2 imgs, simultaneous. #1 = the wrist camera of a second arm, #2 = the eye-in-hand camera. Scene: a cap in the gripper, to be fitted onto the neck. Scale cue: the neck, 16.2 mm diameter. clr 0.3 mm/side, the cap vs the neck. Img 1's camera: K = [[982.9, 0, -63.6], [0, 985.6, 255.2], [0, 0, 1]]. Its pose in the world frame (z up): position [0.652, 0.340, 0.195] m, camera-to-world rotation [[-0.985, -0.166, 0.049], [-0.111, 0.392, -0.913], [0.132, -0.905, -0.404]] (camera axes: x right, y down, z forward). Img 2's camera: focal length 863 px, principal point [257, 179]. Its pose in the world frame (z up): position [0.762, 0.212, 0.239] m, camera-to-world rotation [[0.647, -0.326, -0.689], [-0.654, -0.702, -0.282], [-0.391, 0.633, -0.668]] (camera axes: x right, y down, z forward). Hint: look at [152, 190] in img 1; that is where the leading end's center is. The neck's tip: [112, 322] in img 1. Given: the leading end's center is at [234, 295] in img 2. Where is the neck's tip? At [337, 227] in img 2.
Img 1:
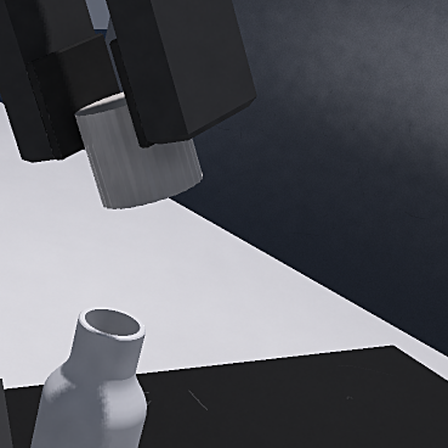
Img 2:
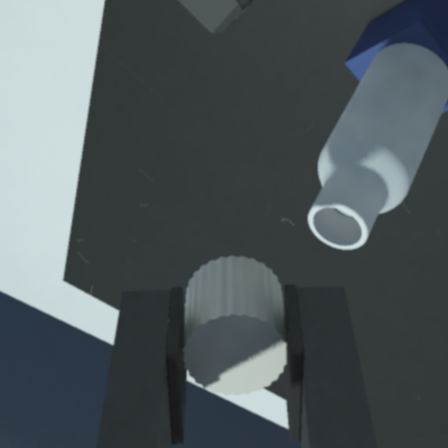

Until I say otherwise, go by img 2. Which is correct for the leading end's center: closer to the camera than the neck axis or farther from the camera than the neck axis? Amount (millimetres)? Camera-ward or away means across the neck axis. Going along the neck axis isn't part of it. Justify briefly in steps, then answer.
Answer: Img 2: leading end at [234, 295], neck at [337, 227]
Img 1: leading end at [152, 190], neck at [112, 322]
Let g be the gap along the axis, d the offset away from img 2's camera, and s the offset to the right in img 2
s ≈ -14.0 mm
In img 2 it looks 23.4 mm out along the axis: 0.75 g + 0.66 d + 0.03 s = 23.4
In img 1 it looks 1.8 mm across the axis (right is positive): 0.8 d - 0.6 s = 1.8
Solving: g = 39.0 mm, d = -8.2 mm
So: Closer, 8.2 mm

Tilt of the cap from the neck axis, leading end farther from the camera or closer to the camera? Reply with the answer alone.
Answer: Farther

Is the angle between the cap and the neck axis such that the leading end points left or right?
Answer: Left

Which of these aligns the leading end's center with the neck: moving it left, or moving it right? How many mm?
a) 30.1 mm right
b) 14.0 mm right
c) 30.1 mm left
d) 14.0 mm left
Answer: b
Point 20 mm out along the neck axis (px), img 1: [130, 245]
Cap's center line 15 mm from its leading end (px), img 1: [131, 121]
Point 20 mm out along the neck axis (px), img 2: [309, 282]
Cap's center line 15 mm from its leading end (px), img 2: [234, 339]
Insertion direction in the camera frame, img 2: [0.39, -0.63, 0.67]
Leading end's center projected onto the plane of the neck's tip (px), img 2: [298, 182]
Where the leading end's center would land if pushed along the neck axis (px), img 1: [113, 354]

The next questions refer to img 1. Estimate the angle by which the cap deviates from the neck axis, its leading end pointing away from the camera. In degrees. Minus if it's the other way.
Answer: -3

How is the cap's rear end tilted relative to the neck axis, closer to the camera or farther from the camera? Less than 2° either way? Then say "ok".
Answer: Farther

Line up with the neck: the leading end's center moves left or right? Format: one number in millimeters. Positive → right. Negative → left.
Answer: -1.9

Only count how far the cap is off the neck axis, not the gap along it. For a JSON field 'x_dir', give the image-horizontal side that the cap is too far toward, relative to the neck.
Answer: right

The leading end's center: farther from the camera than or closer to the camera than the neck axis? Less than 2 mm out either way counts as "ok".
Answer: Closer

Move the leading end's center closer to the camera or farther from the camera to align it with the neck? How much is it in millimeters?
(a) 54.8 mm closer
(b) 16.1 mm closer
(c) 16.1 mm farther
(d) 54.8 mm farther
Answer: c

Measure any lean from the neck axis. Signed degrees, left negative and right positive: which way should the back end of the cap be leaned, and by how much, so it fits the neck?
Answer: +28°

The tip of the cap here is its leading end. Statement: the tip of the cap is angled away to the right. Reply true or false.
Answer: true
